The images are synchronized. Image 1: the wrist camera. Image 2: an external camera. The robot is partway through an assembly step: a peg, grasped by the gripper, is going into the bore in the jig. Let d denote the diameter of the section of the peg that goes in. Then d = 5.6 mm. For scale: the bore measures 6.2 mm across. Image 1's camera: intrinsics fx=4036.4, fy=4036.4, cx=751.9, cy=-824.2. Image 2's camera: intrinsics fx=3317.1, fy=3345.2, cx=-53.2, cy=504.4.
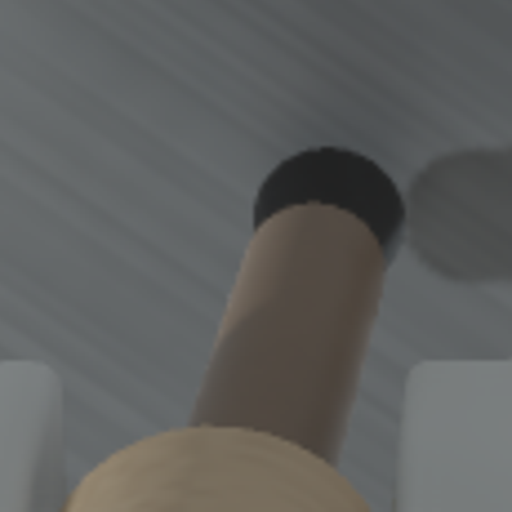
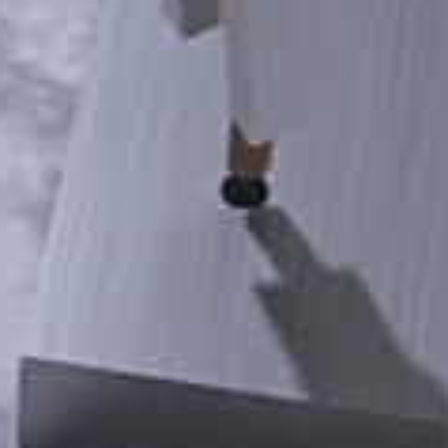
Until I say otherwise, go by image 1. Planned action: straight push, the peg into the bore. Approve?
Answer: Yes. It's lined up and straight, so slide it straight in.

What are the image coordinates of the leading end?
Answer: (314, 271)

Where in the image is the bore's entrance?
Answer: (329, 221)

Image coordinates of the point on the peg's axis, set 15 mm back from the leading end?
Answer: (264, 440)

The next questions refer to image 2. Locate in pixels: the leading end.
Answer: (248, 162)

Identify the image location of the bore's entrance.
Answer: (244, 190)

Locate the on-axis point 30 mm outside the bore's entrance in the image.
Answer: (264, 20)

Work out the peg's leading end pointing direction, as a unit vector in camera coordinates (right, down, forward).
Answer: [-0.01, 0.58, 0.81]

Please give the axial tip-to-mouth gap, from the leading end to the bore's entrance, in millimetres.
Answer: 5.2 mm

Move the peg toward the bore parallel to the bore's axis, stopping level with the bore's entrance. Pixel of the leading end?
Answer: (244, 190)

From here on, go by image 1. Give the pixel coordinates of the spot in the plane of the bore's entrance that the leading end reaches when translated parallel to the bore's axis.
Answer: (329, 220)

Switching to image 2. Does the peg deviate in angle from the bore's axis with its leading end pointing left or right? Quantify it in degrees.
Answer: 0°
